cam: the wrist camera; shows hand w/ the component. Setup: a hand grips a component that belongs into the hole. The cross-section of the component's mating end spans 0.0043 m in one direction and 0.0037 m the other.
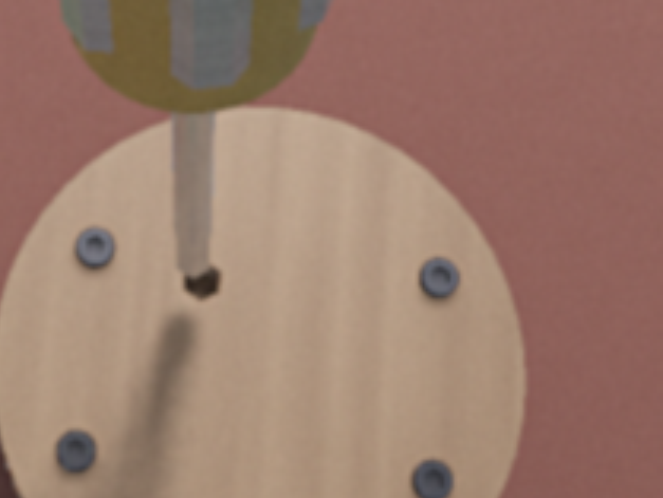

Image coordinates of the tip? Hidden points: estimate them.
(193, 261)
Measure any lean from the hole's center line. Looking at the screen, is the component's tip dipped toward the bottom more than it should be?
Yes
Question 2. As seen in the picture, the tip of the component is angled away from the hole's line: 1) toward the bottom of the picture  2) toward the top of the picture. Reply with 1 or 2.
1
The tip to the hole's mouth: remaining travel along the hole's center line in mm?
Unclear when looking along the axis: roughly 0 to 21 mm. A side view would help.
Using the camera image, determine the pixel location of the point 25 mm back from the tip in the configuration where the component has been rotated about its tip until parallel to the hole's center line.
(209, 210)
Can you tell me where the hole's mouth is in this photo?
(202, 280)
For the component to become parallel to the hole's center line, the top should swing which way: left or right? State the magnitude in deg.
right, 3.8 degrees
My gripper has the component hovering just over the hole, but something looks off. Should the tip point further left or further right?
Further left.
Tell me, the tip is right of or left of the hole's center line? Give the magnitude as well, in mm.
left, 2 mm
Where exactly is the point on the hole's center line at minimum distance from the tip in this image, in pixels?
(207, 265)
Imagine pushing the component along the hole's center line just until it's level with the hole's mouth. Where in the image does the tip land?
(188, 276)
